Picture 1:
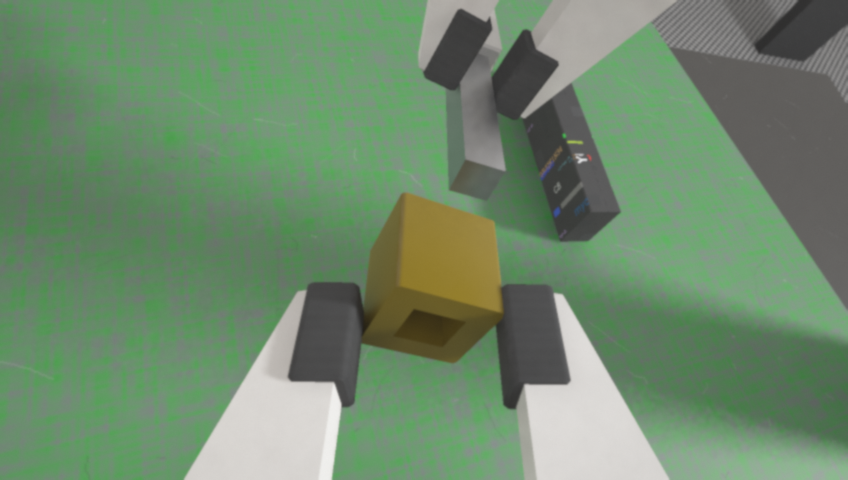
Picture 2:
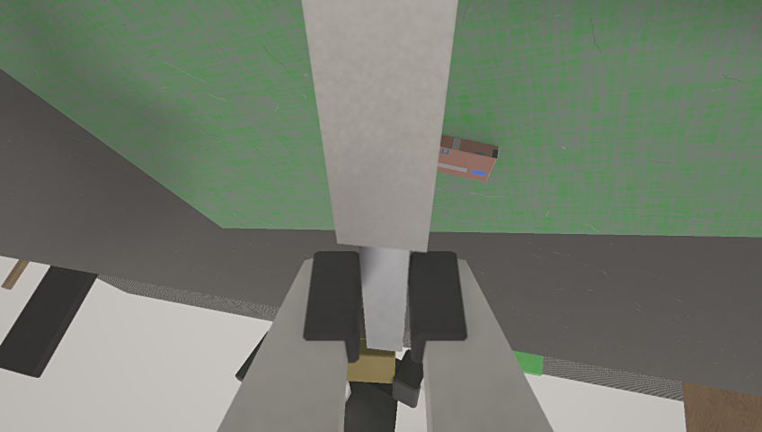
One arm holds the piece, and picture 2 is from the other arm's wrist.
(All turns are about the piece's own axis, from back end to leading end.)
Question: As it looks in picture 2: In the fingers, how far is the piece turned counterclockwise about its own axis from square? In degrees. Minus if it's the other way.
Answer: 24

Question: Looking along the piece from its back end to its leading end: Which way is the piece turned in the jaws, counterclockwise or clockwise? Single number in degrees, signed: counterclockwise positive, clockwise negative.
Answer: -24

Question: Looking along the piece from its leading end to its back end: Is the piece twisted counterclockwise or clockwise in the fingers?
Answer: Counterclockwise
